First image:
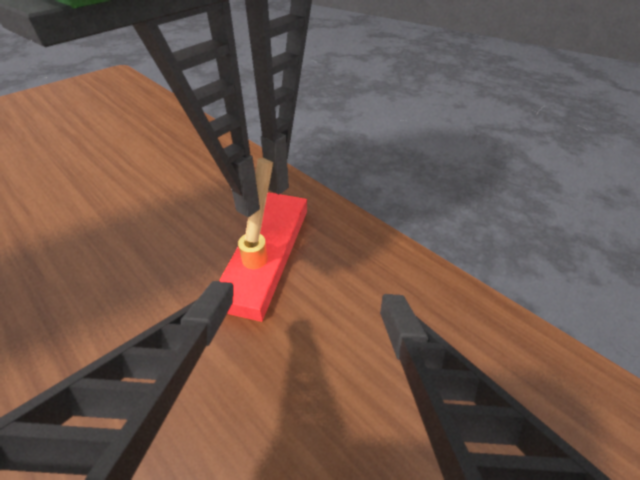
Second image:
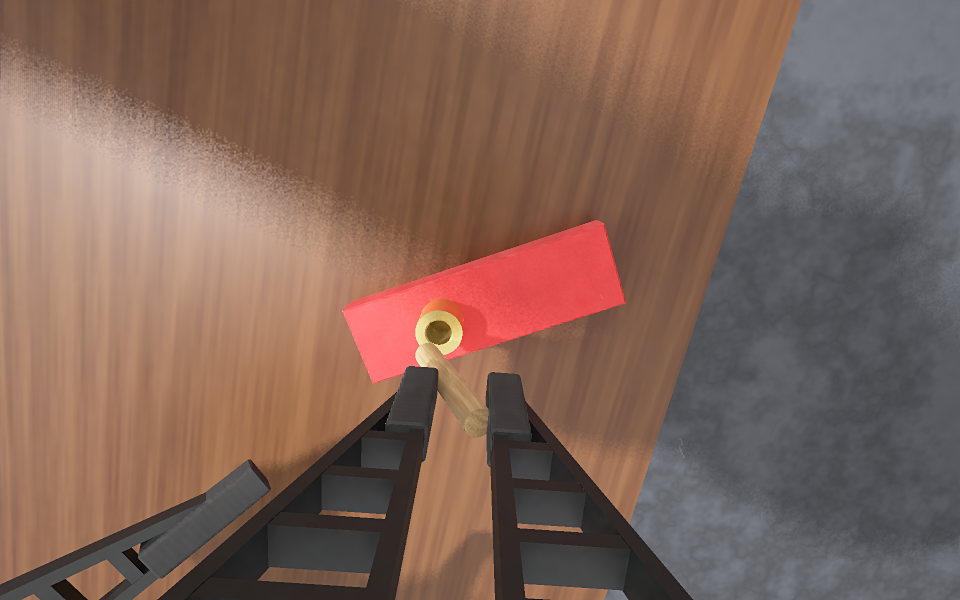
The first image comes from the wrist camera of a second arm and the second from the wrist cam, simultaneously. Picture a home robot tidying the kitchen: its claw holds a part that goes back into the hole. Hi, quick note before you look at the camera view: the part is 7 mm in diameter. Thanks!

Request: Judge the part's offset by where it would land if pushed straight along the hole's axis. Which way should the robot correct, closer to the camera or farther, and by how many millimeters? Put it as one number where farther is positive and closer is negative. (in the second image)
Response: -5 mm

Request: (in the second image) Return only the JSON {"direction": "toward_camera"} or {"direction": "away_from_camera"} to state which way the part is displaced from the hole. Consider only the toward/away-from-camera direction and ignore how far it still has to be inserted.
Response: {"direction": "away_from_camera"}

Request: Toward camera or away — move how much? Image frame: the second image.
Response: 5 mm toward the camera.

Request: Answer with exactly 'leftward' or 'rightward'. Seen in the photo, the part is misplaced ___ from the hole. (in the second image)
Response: leftward

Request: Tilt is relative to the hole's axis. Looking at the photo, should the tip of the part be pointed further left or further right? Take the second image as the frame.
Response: It should be pointed further right.

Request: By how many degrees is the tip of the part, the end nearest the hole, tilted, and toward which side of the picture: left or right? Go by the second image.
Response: 21° to the left

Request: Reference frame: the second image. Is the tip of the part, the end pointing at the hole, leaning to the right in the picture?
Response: No
